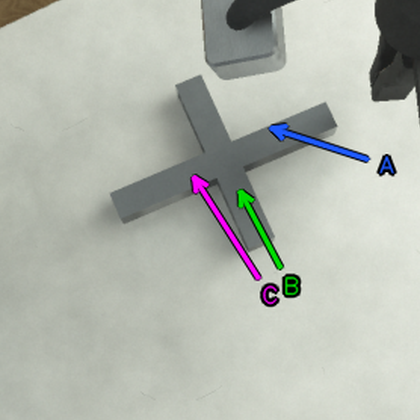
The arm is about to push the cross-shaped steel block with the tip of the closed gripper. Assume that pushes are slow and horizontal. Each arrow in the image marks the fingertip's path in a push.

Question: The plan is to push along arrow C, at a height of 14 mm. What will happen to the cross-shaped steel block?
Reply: It slides, and turns clockwise by about 25° (seen from above).
